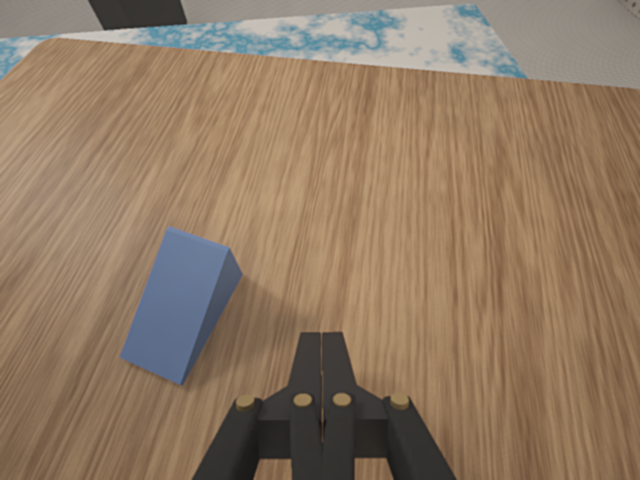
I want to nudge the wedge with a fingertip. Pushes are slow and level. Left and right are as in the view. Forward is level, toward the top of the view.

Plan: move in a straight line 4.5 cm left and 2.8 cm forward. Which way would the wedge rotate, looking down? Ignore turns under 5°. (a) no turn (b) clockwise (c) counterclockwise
c
